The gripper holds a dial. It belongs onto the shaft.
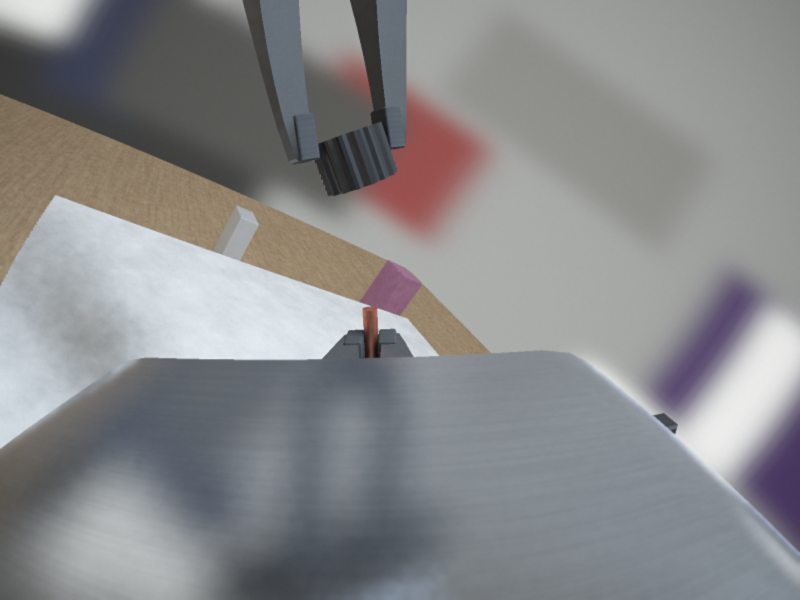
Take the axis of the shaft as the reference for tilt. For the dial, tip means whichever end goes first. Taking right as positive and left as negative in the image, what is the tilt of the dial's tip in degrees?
17°

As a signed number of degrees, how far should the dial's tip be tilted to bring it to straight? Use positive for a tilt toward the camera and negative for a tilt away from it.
+9°

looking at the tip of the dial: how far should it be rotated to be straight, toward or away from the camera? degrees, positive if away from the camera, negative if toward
-9°

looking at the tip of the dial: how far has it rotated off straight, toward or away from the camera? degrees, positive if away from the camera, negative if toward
+9°

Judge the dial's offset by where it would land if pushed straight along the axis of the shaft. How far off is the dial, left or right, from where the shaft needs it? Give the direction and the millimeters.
0.7 mm left

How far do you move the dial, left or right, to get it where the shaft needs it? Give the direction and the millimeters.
0.7 mm right
